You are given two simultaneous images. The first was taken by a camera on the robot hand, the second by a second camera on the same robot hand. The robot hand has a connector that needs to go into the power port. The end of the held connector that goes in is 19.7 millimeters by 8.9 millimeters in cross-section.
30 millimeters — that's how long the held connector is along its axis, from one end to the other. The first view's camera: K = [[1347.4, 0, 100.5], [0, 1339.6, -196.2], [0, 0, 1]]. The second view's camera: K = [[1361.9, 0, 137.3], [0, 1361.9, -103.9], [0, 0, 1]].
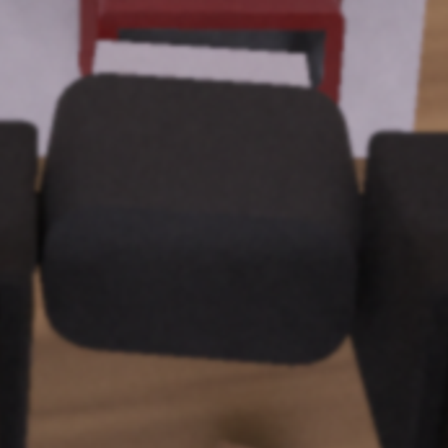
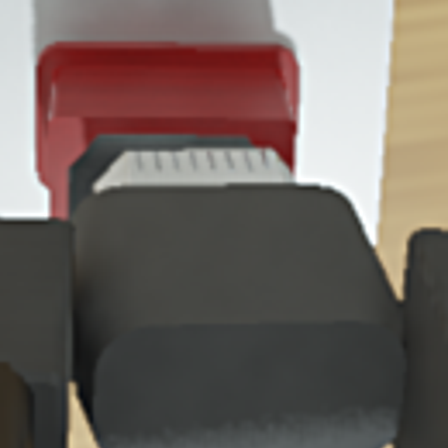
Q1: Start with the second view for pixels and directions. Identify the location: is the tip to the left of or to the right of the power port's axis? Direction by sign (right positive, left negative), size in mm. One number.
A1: +2
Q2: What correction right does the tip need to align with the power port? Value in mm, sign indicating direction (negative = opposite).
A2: -2
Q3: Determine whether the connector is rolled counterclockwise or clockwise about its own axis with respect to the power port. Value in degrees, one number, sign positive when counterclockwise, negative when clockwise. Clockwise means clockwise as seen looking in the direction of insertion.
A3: -1
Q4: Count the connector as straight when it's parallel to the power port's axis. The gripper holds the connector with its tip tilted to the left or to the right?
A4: The tip is tilted to the left.
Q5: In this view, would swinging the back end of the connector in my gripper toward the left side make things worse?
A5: No
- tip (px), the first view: [198, 87]
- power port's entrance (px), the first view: [220, 72]
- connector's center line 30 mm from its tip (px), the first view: [197, 285]
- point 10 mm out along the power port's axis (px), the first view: [230, 126]
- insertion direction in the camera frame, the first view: [-0.01, -0.30, 0.95]
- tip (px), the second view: [197, 191]
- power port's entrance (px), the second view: [170, 178]
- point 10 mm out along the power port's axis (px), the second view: [174, 234]
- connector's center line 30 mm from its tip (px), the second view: [249, 396]
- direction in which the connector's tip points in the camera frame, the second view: [-0.09, -0.31, 0.95]
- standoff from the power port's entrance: 3 mm
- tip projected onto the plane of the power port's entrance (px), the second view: [195, 177]
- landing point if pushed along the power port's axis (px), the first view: [195, 74]
